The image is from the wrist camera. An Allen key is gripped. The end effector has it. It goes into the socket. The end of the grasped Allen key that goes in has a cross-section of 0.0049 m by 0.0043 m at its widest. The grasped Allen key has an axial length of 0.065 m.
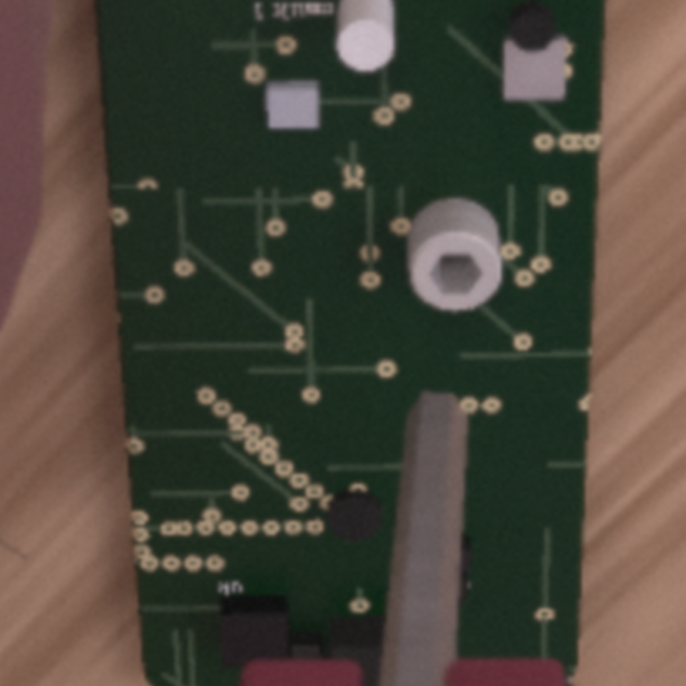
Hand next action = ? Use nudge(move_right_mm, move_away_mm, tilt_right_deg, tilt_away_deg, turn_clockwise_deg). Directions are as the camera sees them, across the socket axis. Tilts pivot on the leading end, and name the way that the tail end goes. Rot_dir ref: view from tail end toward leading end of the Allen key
nudge(2.4, 11.7, 4, 6, 0)
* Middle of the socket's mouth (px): [455, 273]
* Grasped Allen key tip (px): [437, 413]
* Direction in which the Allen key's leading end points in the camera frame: [0.05, -0.33, 0.94]
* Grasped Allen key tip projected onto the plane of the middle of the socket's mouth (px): [426, 174]
